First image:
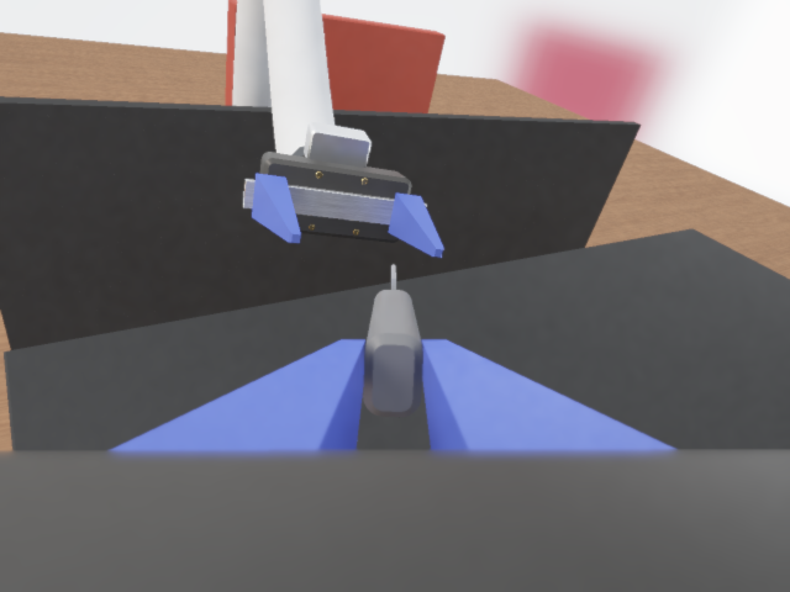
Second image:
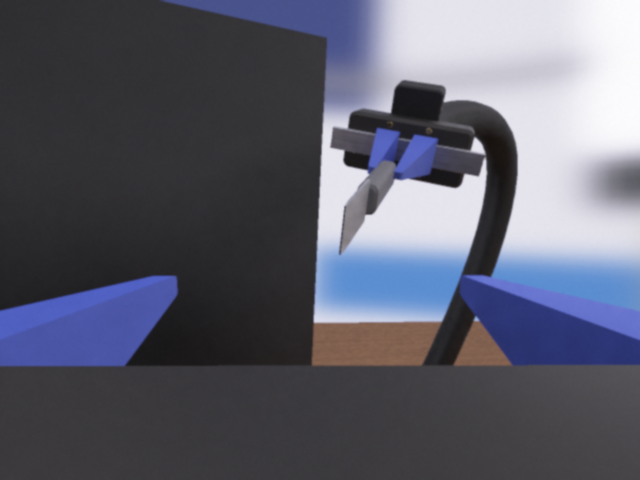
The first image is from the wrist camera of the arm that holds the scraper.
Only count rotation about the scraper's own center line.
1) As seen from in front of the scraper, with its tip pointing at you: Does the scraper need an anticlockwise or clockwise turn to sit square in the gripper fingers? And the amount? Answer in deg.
clockwise, 2 deg

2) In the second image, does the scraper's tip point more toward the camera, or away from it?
toward
